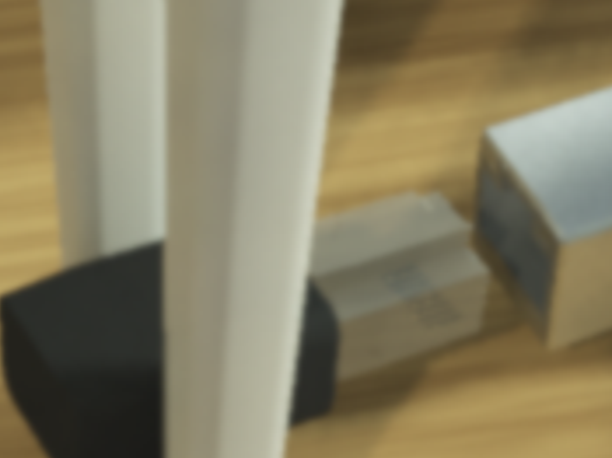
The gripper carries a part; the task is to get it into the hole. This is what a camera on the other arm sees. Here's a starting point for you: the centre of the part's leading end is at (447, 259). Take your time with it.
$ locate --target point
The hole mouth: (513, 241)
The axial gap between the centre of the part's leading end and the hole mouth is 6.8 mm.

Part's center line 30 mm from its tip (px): (123, 367)
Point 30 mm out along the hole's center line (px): (188, 353)
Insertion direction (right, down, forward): [0.92, -0.33, 0.23]
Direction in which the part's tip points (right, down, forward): [0.87, -0.31, 0.38]
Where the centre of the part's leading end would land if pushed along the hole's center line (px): (520, 234)
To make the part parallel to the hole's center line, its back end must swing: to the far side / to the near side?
Far side
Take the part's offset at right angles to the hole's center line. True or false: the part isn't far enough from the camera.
True
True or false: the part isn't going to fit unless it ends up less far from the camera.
False
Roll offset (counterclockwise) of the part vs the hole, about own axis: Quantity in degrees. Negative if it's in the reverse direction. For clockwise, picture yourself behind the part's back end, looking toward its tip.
+4
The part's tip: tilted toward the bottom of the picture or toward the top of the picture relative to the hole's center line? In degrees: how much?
0°
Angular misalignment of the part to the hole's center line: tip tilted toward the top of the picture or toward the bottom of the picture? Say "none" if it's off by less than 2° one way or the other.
none
